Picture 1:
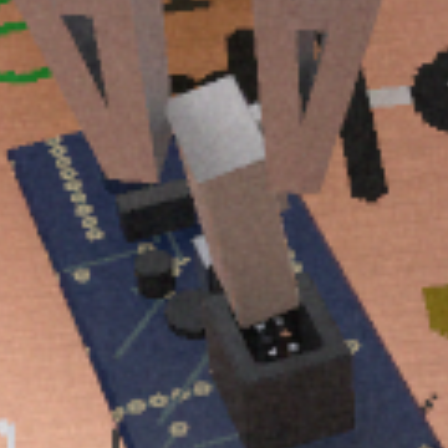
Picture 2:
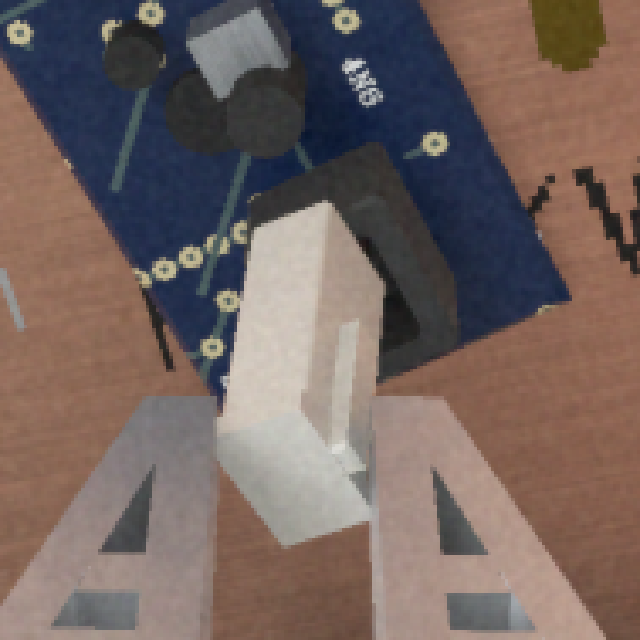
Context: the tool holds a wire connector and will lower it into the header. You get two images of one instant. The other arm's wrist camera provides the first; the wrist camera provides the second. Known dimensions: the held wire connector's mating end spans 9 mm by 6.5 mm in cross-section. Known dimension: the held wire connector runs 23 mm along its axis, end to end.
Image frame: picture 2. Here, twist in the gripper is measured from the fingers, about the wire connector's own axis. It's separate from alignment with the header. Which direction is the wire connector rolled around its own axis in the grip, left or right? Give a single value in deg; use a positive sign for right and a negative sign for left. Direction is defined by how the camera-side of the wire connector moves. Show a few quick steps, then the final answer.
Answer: Across its tip, its midline runs from (280, 272) to (359, 242)
Square in the fingers, that would run from (274, 255) to (364, 260)
So it's rolled about 29° left
=> -29
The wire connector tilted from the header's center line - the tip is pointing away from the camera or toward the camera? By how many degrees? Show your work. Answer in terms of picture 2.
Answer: If it were straight, the wire connector would be seen about 26° from end-on
It's seen about 39° from end-on
Its rear end leans 39 - 26 = 13° away from the camera, so its tip points toward the camera
=> 13° toward
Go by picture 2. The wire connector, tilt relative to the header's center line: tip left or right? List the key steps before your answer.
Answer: Tip at (319, 257)
20 mm back along its center line: (295, 447)
If it were straight, that would be at (314, 396)
The difference has a component of 18.4 px left
At about 15.5 px/mm, that's 18.4 / 15.5 = 1.2 mm
Its rear end leans asin(1.2 / 20) = 3° that way, so its tip points right
=> right
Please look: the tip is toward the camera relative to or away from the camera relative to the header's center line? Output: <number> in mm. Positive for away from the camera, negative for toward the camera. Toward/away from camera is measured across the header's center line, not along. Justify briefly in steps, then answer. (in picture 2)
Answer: Picture 2: tip at (319, 257), header at (352, 303)
Picture 1: tip at (257, 285), header at (275, 325)
Let g be the gap along the axis, d the offset away from picture 2's camera, and s the offset to the right in picture 2
s ≈ -2.5 mm
In picture 2 it looks -3.3 mm out along the axis: 0.46 g + 0.89 d + 0.02 s = -3.3
In picture 1 it looks 4.1 mm out along the axis: 0.74 g - 0.66 d - 0.15 s = 4.1
Solving: g = 1.2 mm, d = -4.3 mm
=> -4.3
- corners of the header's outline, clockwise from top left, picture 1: (225, 304), (293, 285), (326, 347), (256, 366)
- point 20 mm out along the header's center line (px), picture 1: (261, 161)
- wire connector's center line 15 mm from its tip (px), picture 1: (231, 187)
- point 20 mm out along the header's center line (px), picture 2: (351, 444)
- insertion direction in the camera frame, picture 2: [0.04, -0.49, 0.87]
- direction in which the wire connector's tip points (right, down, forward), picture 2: [0.10, -0.66, 0.75]
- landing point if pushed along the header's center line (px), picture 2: (319, 250)
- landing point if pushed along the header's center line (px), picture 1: (258, 294)
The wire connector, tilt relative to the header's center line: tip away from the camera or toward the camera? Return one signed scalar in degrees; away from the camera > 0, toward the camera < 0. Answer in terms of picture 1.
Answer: 11
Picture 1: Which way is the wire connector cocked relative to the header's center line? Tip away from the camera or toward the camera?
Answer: away
